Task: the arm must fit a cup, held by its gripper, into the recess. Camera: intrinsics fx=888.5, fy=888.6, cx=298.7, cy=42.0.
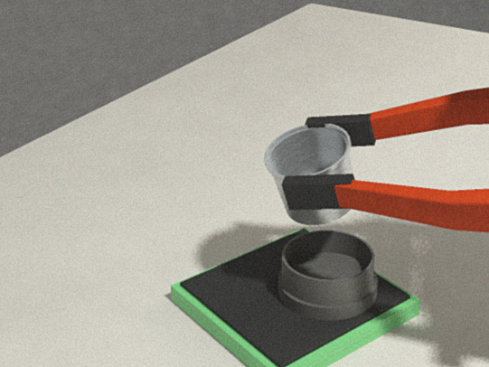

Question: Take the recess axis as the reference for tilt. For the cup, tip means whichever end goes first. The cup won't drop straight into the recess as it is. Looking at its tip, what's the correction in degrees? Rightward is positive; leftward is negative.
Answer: -13°

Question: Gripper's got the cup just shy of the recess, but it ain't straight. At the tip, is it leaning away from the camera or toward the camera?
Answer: Away

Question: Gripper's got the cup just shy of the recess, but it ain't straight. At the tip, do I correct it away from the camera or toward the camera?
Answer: Toward

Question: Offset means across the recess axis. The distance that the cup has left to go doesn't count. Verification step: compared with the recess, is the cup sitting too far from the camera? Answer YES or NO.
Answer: YES

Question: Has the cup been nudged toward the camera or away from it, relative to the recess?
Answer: Away from it
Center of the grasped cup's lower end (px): (321, 199)
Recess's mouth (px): (328, 254)
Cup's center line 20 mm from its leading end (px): (313, 170)
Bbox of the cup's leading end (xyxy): [285, 176, 357, 225]
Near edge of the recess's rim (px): (327, 279)
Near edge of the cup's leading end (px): (322, 224)
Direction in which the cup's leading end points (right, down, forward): [0.23, 0.85, 0.47]
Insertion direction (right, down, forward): [0.00, 0.94, 0.33]
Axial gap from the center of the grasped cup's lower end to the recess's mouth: 25 mm
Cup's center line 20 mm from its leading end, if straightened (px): (321, 166)
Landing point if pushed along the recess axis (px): (320, 240)
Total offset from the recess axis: 14 mm
